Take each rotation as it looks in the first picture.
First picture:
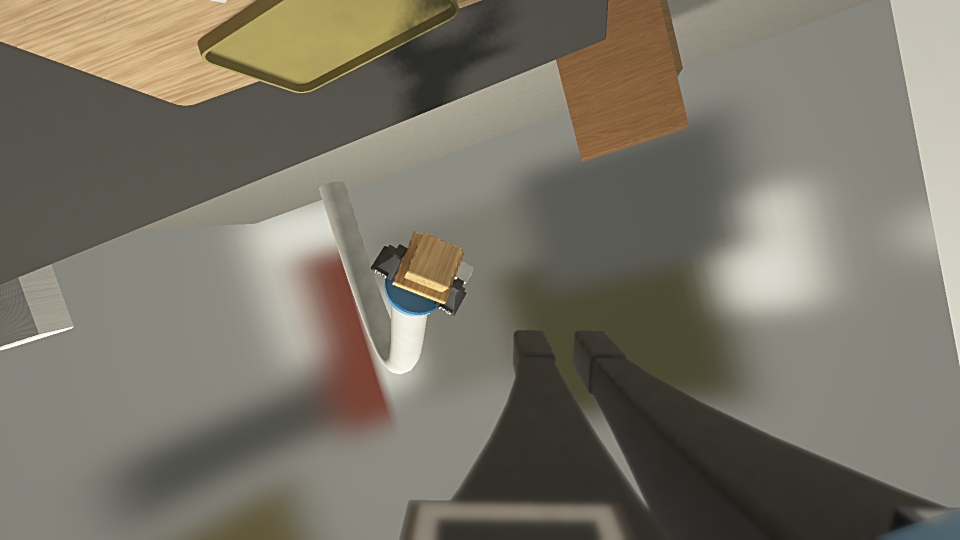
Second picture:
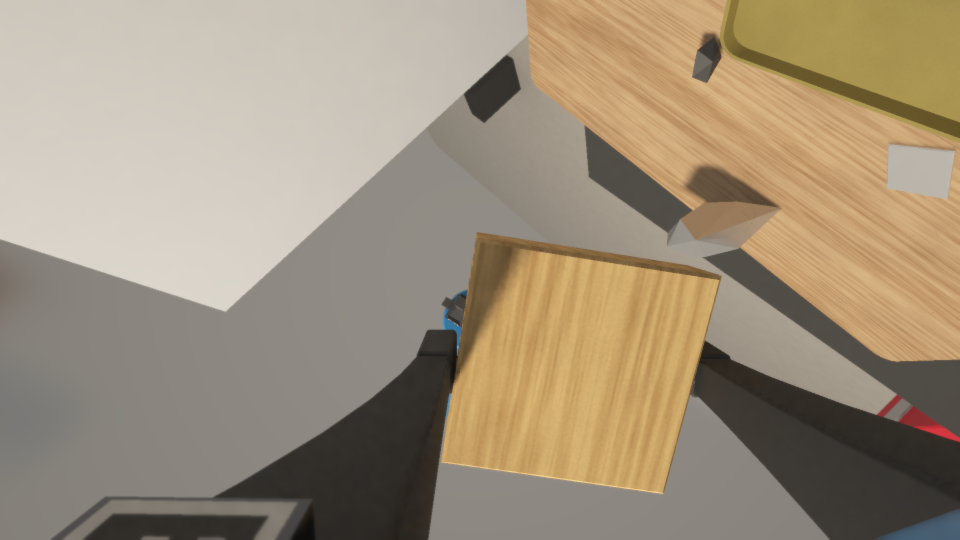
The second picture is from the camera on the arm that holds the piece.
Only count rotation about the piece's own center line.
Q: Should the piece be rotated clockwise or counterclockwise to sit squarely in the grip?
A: clockwise
